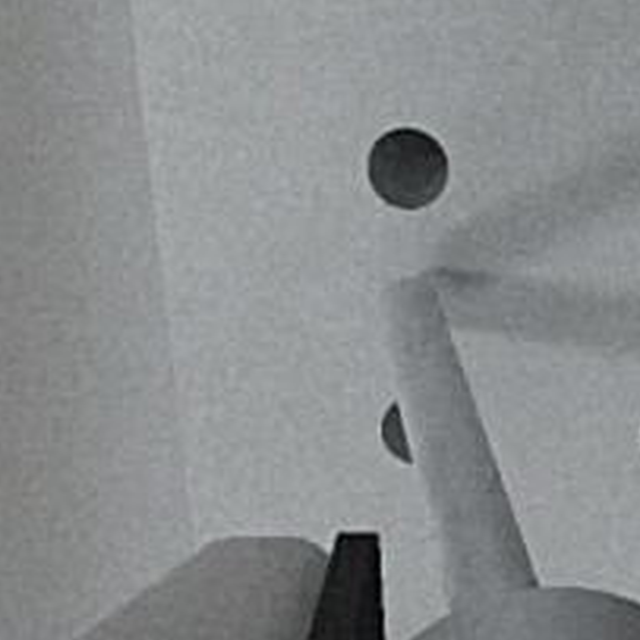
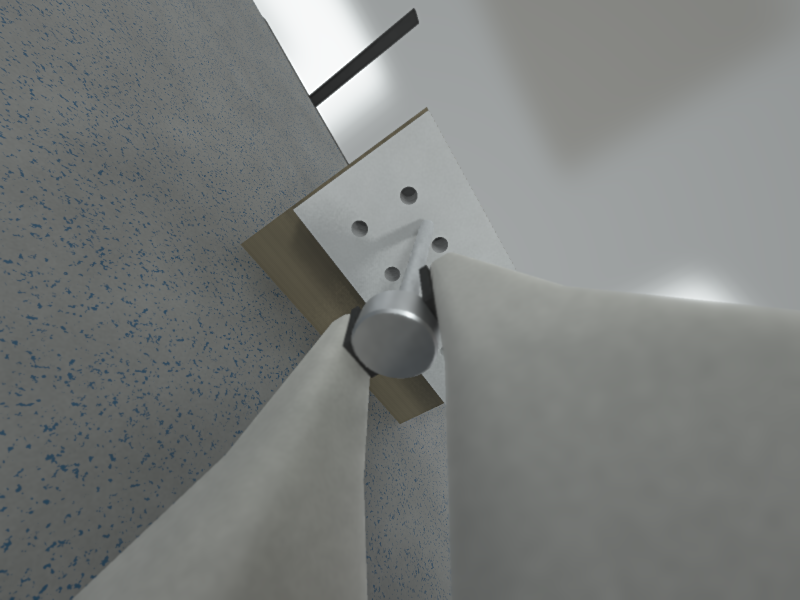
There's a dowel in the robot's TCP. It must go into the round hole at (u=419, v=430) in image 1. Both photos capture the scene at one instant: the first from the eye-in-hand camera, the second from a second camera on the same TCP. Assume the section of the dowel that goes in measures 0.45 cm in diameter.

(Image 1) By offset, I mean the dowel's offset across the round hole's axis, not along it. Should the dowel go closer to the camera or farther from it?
Farther
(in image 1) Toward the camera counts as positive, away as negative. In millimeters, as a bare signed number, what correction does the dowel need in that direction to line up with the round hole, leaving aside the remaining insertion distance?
-11
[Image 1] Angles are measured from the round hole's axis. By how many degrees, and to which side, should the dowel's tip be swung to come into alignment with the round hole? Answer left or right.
9.7 degrees, right
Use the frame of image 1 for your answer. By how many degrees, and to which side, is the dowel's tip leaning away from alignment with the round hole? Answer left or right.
9.7 degrees, left
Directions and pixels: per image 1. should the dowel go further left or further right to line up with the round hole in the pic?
further right
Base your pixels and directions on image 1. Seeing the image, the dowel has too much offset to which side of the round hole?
The left
